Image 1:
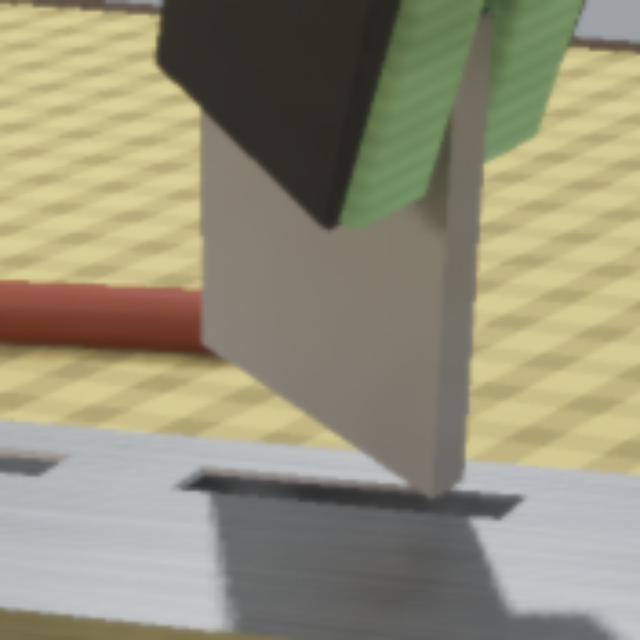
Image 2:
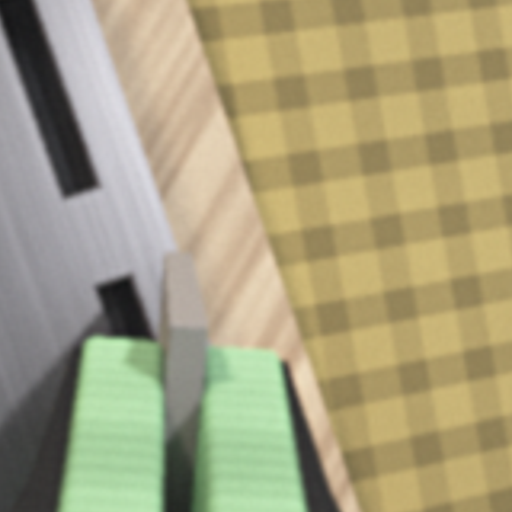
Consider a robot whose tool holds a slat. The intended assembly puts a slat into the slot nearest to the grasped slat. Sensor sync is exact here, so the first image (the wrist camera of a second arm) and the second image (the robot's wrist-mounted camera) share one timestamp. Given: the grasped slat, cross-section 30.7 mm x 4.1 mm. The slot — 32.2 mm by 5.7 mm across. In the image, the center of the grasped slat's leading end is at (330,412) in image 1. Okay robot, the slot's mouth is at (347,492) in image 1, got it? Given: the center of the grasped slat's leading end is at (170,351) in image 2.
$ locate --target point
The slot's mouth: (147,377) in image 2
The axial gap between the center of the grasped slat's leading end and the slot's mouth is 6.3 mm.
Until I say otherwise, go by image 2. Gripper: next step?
Swing the slat's rear end 11 degrees right and 18 degrees up in the image, pivoting on its tip. Twist it 22 degrees counterclockwise, as seen from its rear end. Shift the slat 2.3 mm left and 3.9 mm down in the image. Then slide it straight in.
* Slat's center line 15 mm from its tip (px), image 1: (334,276)
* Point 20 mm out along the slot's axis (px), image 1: (333,277)
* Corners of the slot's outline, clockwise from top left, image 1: (177,487), (204,468), (521,497), (497,517)
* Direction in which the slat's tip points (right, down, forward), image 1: [-0.06, 0.67, 0.74]
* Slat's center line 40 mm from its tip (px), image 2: (176,438)
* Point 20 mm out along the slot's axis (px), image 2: (175,373)
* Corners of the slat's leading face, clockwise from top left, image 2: (164,250), (191,253), (176,444), (150,443)
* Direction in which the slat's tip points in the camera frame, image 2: [-0.04, -0.32, 0.95]
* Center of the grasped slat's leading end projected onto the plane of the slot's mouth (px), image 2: (162,352)
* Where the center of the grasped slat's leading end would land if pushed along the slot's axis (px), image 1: (334,478)
